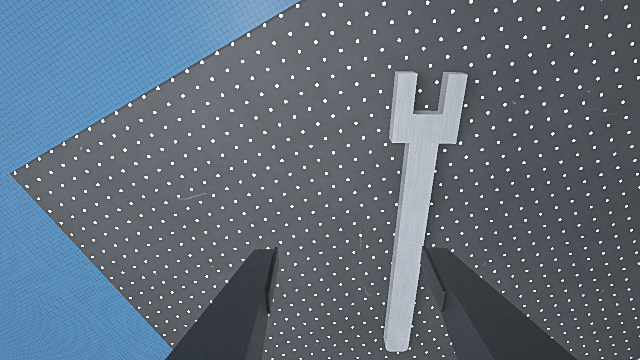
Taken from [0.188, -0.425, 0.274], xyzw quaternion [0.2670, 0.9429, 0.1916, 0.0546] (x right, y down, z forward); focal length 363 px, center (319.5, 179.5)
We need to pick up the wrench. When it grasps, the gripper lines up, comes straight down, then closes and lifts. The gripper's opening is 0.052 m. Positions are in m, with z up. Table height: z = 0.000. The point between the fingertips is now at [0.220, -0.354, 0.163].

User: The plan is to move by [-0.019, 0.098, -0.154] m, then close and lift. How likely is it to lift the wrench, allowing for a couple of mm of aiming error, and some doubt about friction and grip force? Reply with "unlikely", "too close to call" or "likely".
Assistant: likely

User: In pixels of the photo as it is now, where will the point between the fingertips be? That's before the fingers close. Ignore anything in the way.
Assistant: [414, 221]
